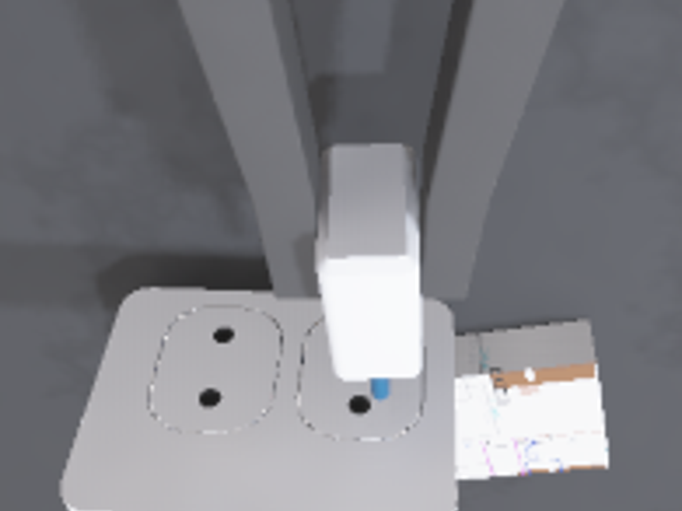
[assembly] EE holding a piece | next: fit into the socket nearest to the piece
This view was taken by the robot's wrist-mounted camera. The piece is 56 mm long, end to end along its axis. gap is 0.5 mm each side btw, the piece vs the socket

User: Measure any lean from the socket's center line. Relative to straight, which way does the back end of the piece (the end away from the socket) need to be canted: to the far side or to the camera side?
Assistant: Far side

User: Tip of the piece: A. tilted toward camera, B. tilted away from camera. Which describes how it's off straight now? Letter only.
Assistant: B

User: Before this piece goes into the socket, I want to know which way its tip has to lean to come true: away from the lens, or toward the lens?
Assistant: Toward the lens

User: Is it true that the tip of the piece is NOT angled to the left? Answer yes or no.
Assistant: yes

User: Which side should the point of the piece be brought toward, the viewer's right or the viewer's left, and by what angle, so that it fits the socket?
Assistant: The viewer's left, 3°

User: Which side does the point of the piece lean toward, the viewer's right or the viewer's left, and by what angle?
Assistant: The viewer's right, 3°

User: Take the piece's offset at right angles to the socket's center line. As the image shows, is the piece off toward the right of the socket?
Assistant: Yes

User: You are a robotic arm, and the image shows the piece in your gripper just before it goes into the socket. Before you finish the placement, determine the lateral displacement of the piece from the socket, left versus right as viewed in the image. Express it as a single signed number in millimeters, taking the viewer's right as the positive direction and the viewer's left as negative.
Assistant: +4.5 mm
